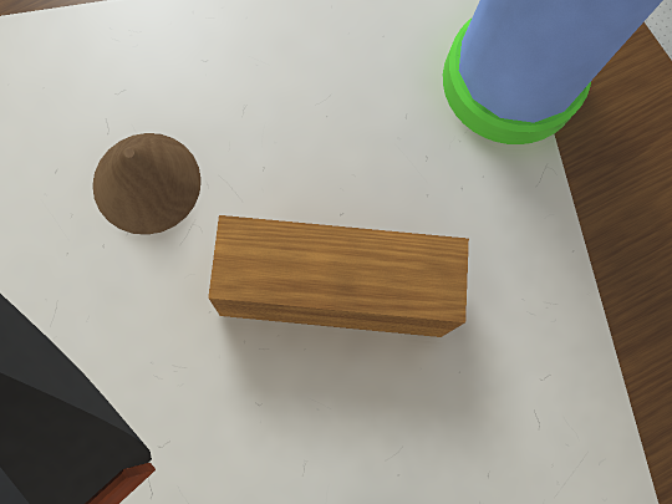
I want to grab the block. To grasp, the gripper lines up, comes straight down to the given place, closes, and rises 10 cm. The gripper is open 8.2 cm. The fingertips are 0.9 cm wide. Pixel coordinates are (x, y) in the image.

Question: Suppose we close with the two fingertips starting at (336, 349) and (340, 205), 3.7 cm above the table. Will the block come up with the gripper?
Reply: Yes.
